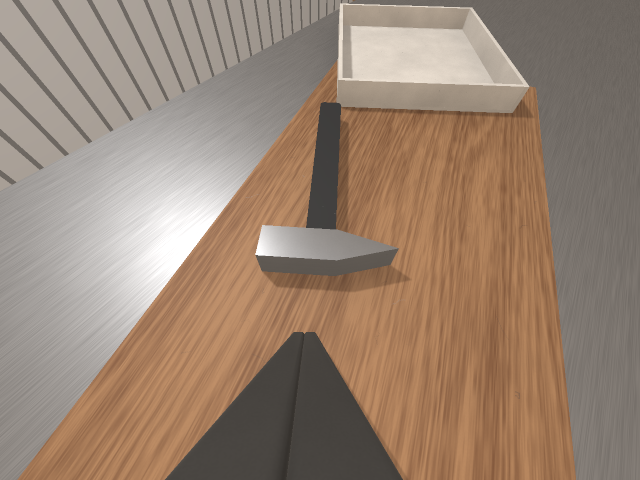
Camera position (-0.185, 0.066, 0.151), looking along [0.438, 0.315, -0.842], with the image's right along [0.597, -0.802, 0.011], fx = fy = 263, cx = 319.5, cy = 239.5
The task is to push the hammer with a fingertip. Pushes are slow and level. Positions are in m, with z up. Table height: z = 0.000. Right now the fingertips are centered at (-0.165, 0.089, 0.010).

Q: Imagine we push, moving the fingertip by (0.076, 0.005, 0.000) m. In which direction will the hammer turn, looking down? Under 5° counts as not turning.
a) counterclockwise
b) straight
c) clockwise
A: a
